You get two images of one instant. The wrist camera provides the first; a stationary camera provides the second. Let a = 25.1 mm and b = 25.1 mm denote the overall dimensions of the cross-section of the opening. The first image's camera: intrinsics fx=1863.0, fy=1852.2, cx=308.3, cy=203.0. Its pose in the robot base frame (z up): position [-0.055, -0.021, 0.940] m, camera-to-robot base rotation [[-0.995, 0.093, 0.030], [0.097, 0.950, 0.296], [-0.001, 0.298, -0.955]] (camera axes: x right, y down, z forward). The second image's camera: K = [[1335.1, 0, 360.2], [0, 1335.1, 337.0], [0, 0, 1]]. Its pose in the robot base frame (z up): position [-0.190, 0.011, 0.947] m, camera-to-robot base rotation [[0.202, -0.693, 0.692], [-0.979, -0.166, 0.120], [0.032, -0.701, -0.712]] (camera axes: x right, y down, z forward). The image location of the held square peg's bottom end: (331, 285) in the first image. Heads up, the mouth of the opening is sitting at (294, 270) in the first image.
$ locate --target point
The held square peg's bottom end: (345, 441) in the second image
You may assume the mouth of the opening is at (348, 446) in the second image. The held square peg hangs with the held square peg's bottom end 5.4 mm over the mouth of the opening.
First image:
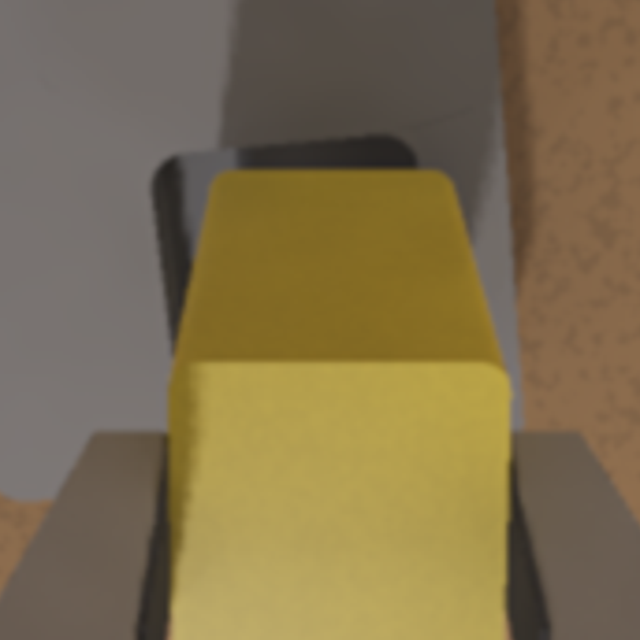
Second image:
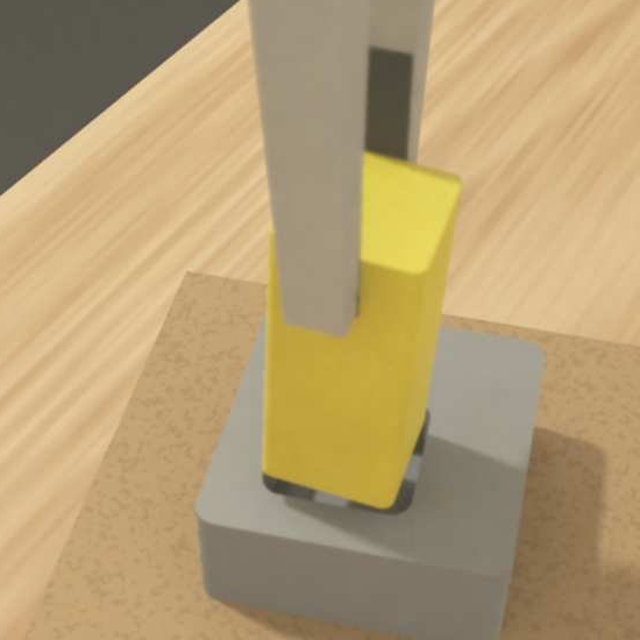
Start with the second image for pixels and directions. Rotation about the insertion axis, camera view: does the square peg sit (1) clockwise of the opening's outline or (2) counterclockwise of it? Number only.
1

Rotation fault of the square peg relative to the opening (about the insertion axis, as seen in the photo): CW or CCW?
CW

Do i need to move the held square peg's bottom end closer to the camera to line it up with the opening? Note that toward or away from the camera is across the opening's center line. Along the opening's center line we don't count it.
No

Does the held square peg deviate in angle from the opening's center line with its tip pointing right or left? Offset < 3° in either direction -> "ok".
ok

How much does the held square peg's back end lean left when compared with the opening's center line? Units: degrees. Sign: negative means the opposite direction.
-2.2
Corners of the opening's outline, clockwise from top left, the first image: (146, 156), (415, 131), (436, 380), (178, 403)
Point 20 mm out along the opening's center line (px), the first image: (292, 348)
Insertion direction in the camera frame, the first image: [0.00, -0.30, 0.95]
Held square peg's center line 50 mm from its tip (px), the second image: (367, 208)
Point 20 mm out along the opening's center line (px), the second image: (351, 365)
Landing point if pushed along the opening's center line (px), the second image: (344, 462)
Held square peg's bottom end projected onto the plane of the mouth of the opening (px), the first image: (331, 266)

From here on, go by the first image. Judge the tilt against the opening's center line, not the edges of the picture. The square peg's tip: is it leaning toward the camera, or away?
away

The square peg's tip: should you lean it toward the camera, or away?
toward
